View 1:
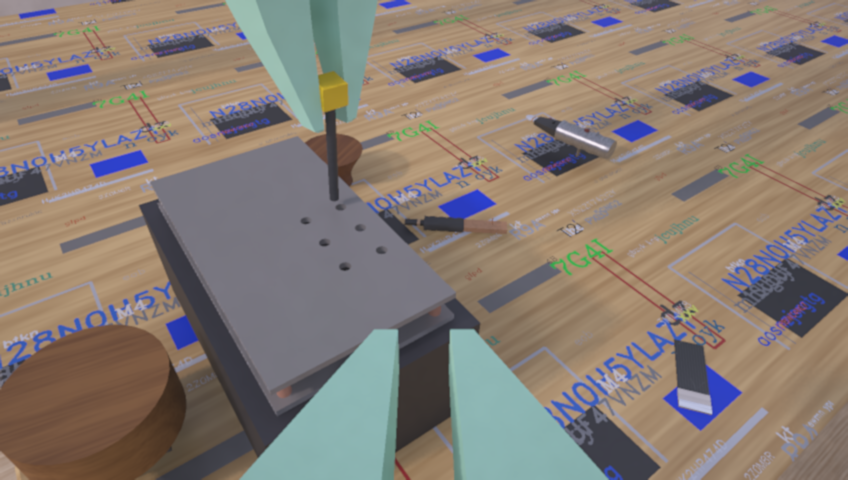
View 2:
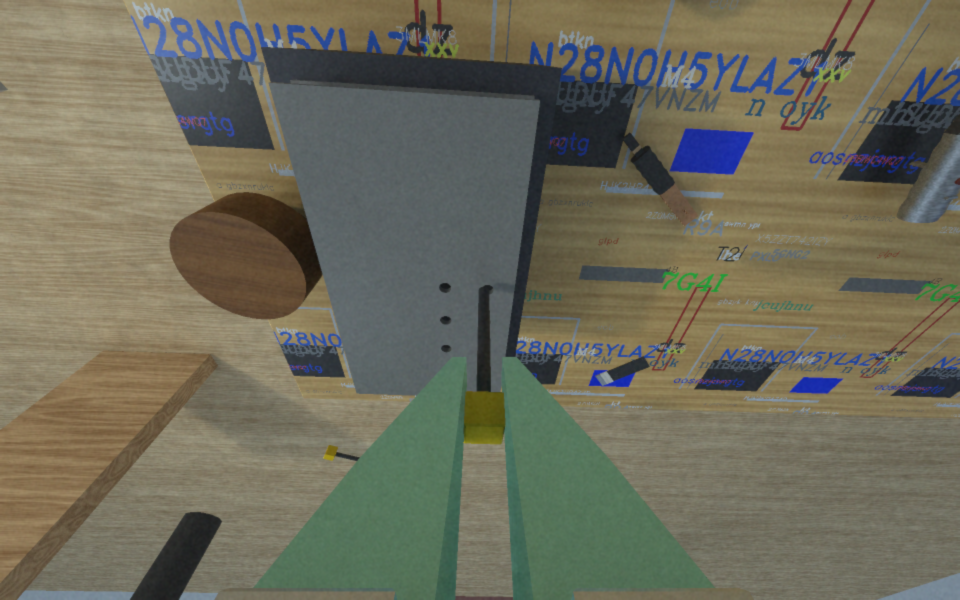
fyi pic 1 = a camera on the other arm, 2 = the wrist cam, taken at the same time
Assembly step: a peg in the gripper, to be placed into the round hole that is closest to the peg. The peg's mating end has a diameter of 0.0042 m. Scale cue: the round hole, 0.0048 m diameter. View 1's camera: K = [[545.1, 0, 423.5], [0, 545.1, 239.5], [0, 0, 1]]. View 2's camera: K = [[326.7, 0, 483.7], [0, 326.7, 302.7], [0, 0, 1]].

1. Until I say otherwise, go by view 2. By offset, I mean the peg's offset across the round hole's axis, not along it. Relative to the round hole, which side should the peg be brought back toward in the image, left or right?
Right

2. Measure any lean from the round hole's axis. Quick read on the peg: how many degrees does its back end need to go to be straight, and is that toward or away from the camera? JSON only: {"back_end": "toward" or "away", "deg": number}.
{"back_end": "toward", "deg": 5}

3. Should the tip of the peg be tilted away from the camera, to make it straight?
Yes

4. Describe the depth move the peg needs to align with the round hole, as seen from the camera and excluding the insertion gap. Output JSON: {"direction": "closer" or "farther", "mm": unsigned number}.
{"direction": "farther", "mm": 2}

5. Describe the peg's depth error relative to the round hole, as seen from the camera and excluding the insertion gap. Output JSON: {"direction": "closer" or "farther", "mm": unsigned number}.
{"direction": "closer", "mm": 2}
